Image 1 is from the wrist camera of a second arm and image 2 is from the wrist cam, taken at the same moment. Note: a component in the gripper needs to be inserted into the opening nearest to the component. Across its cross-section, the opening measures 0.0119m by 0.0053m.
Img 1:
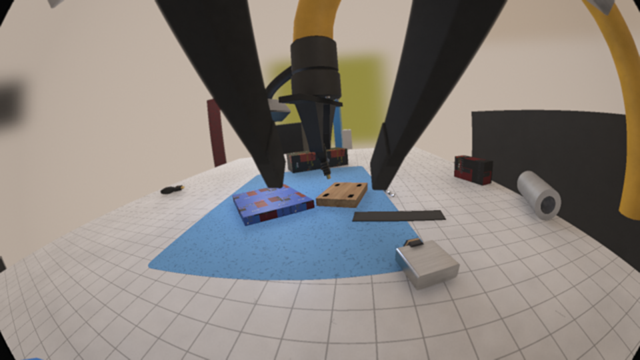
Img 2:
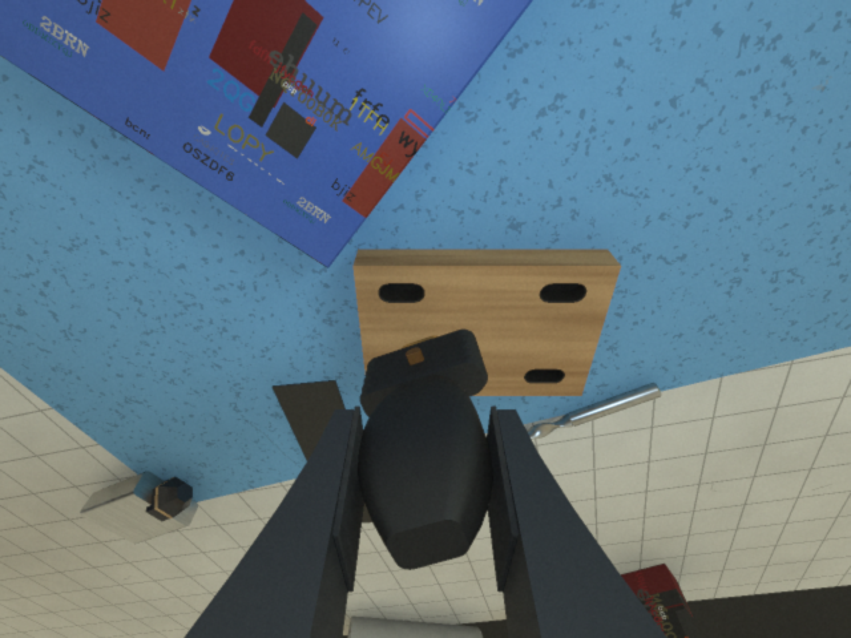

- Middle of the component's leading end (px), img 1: (329, 178)
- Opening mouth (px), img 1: (326, 195)
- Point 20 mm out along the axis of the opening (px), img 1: (324, 178)
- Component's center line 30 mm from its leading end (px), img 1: (321, 154)
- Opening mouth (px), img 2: (401, 293)
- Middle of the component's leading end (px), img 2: (422, 347)
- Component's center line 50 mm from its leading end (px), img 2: (427, 519)
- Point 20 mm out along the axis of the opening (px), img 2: (397, 338)
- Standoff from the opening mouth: 19.0 mm
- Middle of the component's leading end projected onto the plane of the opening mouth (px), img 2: (422, 304)
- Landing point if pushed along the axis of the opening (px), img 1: (330, 193)
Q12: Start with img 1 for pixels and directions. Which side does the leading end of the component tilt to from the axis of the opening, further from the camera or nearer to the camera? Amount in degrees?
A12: Nearer, 6.2 degrees
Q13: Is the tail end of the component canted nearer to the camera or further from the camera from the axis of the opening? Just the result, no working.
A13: Further
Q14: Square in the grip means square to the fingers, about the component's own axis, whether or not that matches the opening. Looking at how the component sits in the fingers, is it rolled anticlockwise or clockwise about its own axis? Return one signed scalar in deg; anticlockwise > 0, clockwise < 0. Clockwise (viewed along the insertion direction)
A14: 19.5
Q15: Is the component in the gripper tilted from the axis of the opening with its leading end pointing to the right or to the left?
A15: Right
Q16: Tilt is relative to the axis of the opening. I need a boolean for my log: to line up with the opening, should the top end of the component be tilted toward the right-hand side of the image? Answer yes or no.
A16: yes
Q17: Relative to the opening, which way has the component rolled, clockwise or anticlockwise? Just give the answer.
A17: Anticlockwise
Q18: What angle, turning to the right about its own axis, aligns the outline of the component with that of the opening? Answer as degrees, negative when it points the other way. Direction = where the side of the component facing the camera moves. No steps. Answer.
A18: -19.3
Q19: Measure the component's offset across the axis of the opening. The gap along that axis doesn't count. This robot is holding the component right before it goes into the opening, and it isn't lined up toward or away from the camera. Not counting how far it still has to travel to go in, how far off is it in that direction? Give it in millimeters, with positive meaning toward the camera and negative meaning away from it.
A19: -4.0 mm
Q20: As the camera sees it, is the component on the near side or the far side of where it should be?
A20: the far side
